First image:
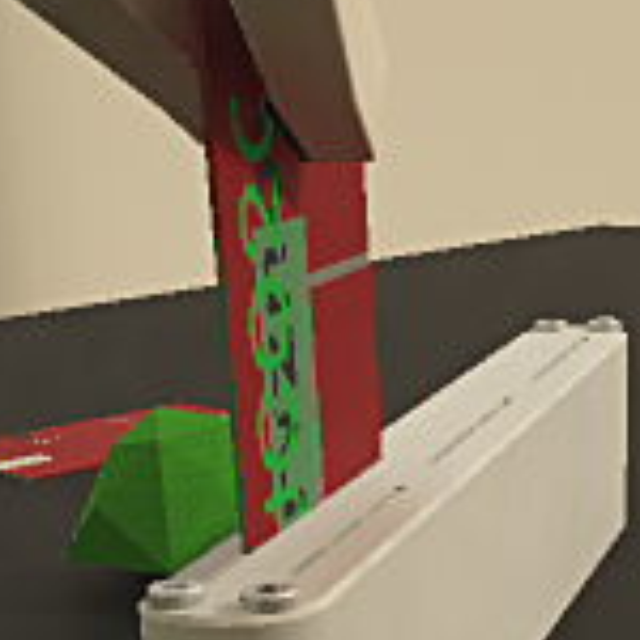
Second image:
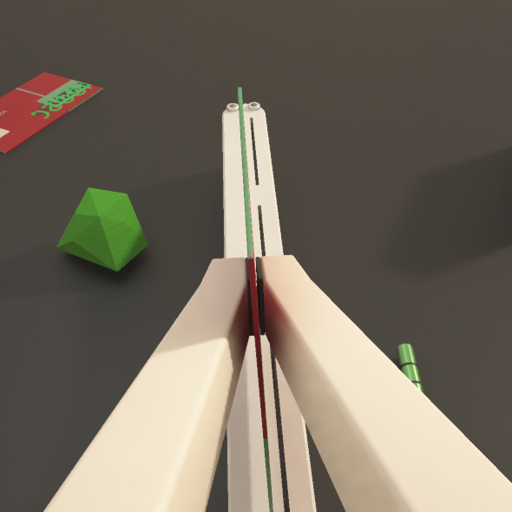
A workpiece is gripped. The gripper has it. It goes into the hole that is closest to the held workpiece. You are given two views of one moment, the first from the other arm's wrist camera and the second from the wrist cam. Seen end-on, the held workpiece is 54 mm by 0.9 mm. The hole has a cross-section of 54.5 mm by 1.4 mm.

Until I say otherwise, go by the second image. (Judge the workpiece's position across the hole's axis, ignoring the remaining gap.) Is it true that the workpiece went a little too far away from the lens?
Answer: Yes
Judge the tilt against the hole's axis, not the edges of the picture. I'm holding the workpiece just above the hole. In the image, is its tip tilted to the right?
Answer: Yes
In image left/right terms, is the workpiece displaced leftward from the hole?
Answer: Yes
